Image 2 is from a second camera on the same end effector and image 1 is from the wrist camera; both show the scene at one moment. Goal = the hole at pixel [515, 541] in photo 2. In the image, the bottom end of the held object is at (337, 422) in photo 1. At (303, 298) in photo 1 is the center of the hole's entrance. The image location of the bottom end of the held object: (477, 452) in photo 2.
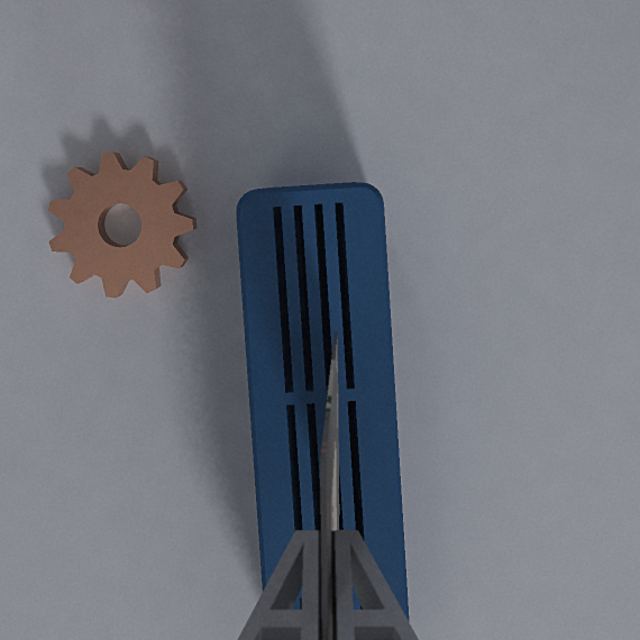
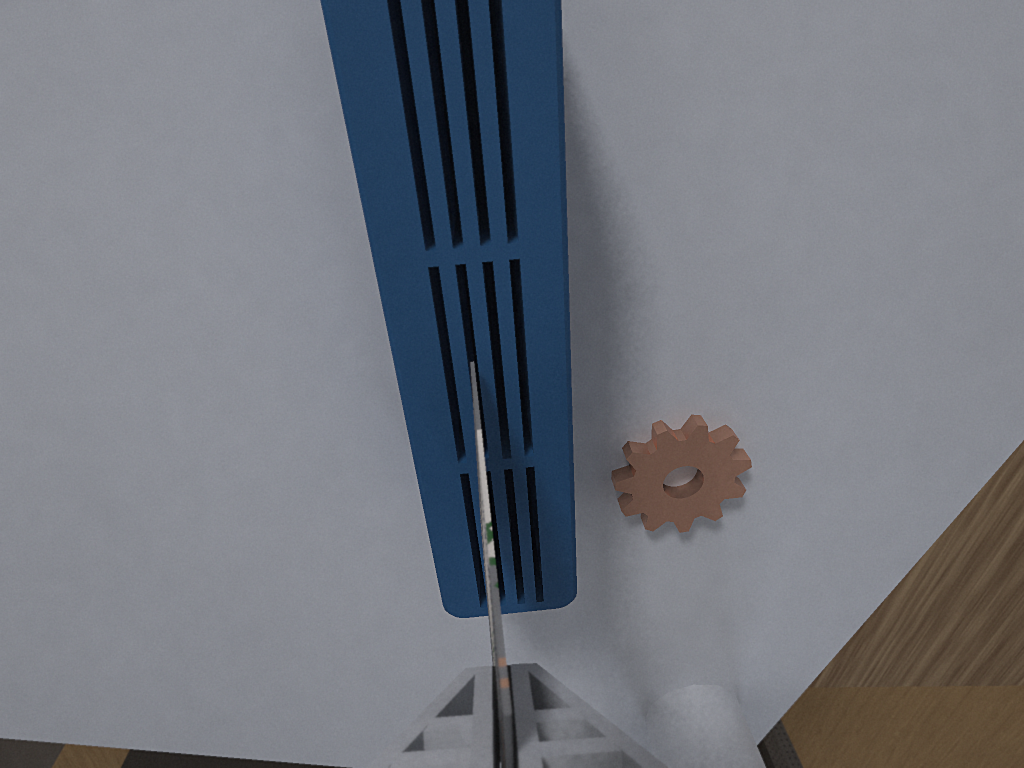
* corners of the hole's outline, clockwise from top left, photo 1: (293, 205), (301, 205), (313, 391), (305, 391)
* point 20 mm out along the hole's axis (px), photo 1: (301, 312)
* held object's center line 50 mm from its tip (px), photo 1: (331, 510)
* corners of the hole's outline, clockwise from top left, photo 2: (503, 469), (512, 468), (525, 603), (517, 604)
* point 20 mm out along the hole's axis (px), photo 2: (520, 596)
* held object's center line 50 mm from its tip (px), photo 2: (492, 609)
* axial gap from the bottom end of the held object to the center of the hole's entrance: 3 mm
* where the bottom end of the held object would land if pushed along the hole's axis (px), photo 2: (477, 445)
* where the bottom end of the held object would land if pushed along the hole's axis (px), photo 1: (336, 419)

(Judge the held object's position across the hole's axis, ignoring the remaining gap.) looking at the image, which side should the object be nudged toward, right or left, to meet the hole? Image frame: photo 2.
right

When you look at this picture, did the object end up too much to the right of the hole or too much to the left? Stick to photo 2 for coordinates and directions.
left

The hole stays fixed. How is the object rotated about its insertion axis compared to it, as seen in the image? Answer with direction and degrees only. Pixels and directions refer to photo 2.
clockwise 3 degrees

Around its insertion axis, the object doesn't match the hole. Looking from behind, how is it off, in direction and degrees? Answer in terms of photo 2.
Clockwise by 3°

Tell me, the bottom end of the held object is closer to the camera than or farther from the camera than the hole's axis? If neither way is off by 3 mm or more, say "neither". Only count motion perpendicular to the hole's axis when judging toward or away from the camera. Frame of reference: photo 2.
closer

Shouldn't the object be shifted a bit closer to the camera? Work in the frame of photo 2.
No

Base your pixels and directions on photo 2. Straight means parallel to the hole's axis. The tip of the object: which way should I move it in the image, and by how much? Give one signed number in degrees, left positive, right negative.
-2°

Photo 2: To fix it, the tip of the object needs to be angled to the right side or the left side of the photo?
It needs to be angled to the right side.

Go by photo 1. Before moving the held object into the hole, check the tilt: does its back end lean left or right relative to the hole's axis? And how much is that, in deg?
left, 2°
